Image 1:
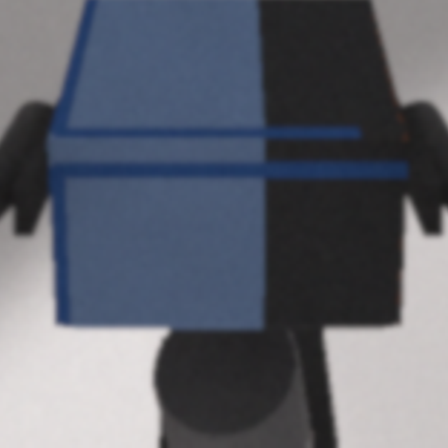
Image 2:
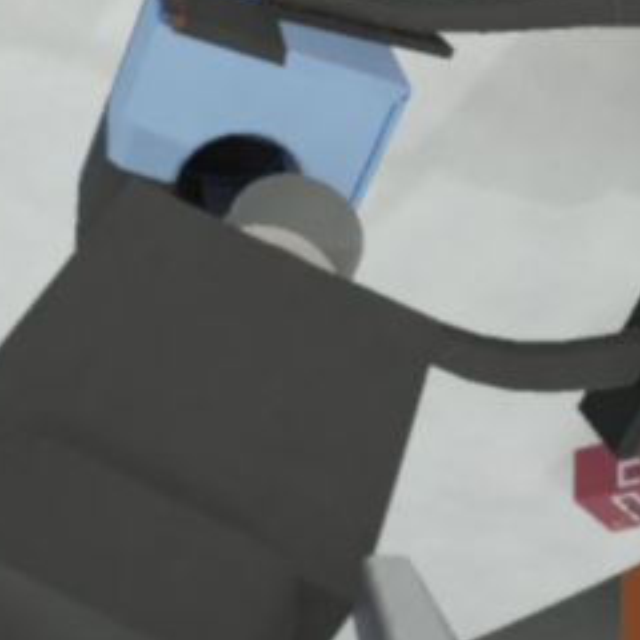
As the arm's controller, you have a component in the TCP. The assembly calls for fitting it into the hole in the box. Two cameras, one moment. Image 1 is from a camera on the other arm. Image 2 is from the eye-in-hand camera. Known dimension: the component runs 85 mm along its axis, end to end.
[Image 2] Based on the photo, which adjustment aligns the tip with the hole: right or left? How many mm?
Left, 6.6 mm
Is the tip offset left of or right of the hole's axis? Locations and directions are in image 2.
Right
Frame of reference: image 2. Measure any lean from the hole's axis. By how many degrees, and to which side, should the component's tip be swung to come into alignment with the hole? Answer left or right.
20 degrees, left
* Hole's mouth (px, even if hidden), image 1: (250, 242)
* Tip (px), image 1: (224, 364)
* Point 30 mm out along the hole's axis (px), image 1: (249, 440)
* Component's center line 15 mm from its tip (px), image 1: (238, 428)
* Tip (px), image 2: (297, 233)
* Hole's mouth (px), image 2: (240, 195)
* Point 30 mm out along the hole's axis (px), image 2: (259, 308)
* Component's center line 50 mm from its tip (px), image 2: (180, 460)
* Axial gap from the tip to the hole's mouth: 13.3 mm
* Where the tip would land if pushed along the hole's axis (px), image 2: (285, 187)
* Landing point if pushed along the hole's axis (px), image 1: (224, 271)
